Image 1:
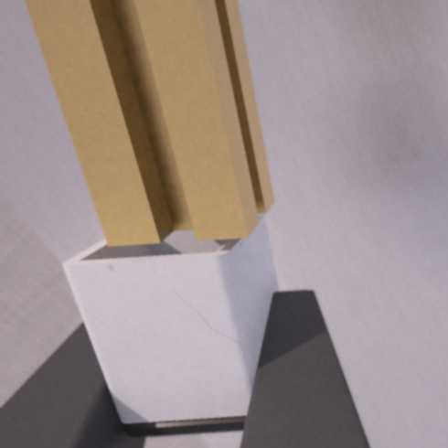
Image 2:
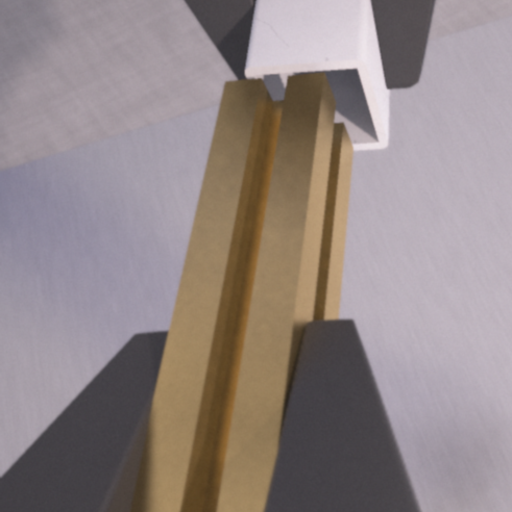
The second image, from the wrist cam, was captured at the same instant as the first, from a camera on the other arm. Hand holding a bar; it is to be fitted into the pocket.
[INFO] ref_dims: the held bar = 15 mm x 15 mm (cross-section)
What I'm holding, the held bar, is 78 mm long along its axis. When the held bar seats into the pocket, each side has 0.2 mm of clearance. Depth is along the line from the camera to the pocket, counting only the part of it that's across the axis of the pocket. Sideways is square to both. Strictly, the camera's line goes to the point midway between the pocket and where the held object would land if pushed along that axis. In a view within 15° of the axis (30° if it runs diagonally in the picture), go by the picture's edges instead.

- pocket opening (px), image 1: x=174, y=236
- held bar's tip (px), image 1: x=200, y=221
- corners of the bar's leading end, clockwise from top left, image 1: x=108, y=246, x=160, y=208, x=274, y=201, x=248, y=237
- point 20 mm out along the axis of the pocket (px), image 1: x=125, y=58
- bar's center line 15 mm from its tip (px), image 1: x=166, y=87
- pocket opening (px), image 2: x=321, y=111
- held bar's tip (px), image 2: x=293, y=116
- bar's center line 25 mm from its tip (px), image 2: x=274, y=244
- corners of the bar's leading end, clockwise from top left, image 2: x=225, y=81, x=324, y=72, x=353, y=147, x=266, y=155
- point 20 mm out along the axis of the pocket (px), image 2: x=313, y=211
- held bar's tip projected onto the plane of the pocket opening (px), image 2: x=294, y=107
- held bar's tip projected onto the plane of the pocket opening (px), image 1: x=204, y=237
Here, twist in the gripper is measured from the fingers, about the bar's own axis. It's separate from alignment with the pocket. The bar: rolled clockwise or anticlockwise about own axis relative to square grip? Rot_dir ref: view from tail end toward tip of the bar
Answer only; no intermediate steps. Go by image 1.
anticlockwise
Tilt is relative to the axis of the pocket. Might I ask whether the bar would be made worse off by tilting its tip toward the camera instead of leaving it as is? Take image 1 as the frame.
No
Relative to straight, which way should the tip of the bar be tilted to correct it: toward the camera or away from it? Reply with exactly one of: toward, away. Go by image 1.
toward
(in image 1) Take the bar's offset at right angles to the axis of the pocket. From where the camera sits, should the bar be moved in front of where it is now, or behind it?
behind
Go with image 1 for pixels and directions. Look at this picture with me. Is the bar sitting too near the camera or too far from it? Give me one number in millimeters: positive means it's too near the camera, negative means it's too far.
+2.6 mm
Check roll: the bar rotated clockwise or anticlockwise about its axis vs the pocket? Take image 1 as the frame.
anticlockwise
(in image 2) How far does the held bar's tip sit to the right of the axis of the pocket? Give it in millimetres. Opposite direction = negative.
-4.2
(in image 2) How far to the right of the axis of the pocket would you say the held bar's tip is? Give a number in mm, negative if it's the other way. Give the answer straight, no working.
-4.2
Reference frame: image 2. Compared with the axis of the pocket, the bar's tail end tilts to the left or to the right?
left
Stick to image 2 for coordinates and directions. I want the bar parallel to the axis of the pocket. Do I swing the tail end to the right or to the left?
right
